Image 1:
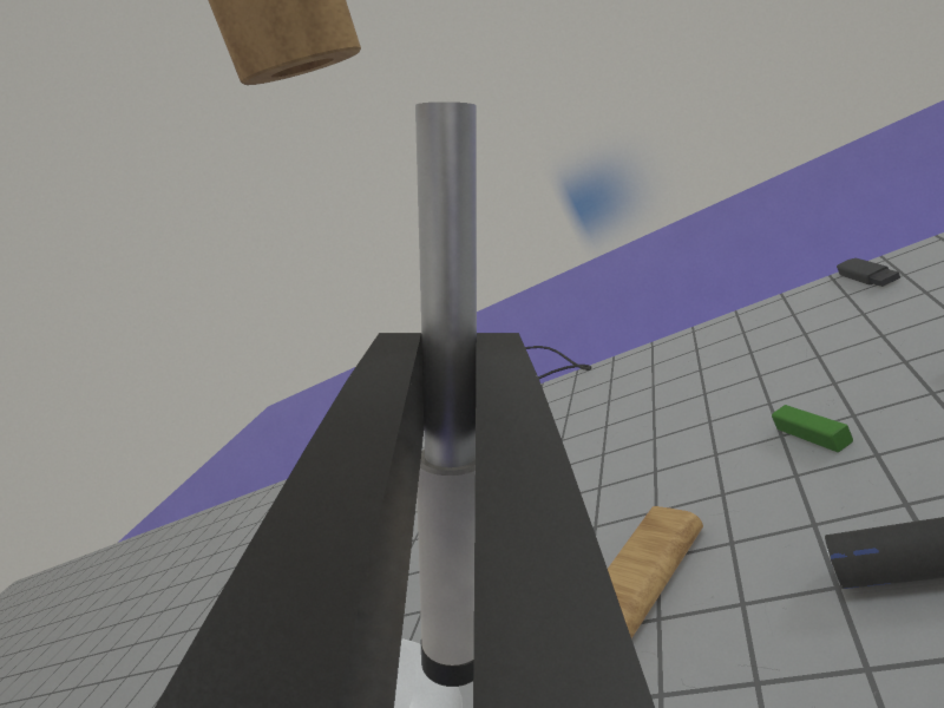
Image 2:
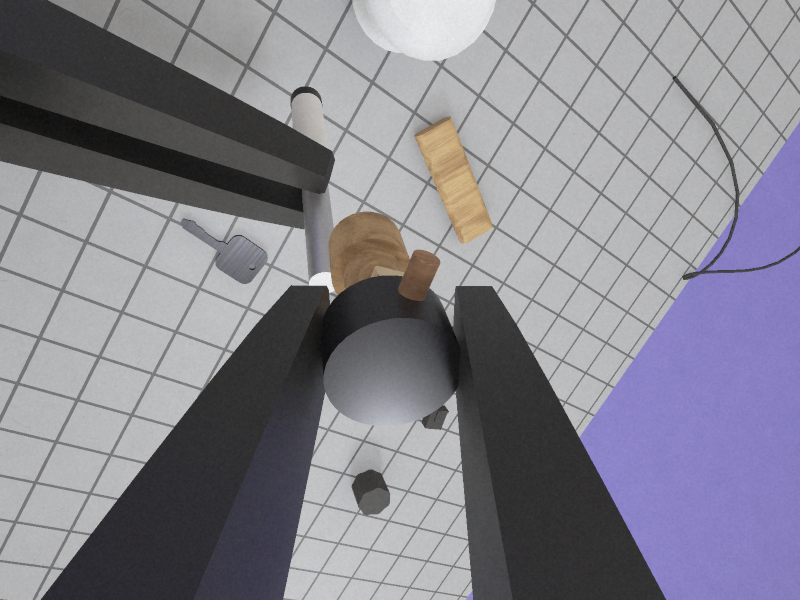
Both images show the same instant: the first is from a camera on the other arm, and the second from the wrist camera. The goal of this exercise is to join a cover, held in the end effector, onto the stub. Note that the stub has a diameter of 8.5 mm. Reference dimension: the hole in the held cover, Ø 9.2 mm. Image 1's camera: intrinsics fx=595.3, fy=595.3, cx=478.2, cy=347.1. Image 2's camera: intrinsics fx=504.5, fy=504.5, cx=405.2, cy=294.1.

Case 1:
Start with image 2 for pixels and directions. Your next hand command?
Swing the cover's rear end 17° farther from the camera, pivoting on its leading end. Move the cover 11 mm left and 17 mm farther from the camera. Then slide it straight on.
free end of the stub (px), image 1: x=445, y=105
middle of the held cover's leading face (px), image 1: x=302, y=67
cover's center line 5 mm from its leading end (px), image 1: x=289, y=29
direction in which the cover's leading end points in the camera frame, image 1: [0.27, 0.89, 0.38]
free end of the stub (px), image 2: x=325, y=283
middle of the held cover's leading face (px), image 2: x=365, y=245
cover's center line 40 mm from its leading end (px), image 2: x=389, y=351
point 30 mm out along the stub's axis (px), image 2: x=334, y=379
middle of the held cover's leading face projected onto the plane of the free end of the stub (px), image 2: x=362, y=230
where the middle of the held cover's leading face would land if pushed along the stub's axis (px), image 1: x=305, y=108
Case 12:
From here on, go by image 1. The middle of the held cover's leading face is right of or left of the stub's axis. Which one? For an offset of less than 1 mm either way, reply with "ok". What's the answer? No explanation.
left
